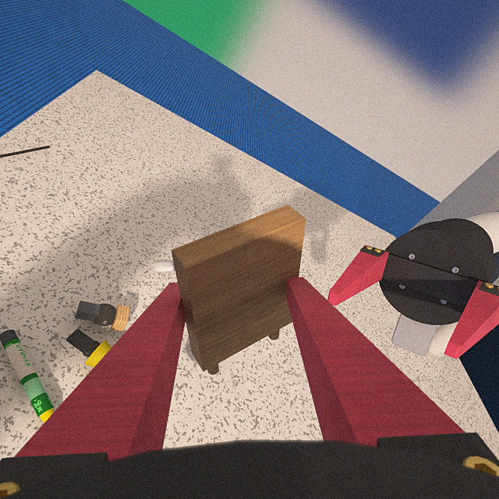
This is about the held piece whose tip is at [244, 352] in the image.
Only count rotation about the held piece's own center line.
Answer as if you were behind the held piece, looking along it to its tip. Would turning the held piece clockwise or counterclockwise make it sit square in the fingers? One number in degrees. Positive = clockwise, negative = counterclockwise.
29.6
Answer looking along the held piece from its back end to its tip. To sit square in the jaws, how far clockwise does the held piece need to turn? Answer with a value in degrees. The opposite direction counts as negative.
29.6
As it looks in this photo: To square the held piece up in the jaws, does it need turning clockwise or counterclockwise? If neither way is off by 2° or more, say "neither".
clockwise
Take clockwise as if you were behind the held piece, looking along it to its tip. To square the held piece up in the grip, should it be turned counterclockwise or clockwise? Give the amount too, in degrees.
29.6° clockwise
